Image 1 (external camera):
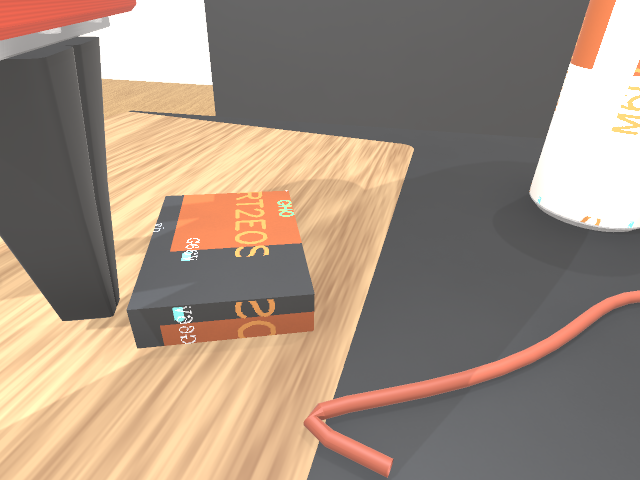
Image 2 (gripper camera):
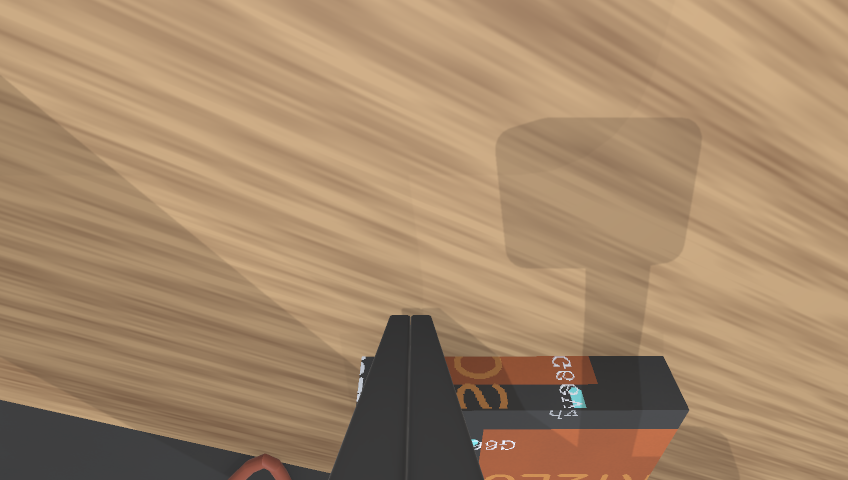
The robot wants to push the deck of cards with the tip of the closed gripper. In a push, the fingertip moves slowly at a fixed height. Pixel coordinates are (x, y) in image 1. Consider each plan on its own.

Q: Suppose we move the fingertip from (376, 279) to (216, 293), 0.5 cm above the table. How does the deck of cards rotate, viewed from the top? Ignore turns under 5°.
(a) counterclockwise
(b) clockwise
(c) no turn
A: b

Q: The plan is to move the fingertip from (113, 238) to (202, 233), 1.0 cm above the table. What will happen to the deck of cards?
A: It slides, and turns clockwise by about 15° (seen from above).

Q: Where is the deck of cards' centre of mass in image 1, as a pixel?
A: (228, 253)

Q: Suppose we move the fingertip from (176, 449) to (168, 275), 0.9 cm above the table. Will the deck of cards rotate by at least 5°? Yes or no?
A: Yes

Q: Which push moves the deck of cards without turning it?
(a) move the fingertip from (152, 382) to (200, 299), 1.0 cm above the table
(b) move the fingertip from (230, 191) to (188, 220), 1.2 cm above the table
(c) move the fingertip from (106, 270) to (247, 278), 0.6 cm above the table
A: (a)
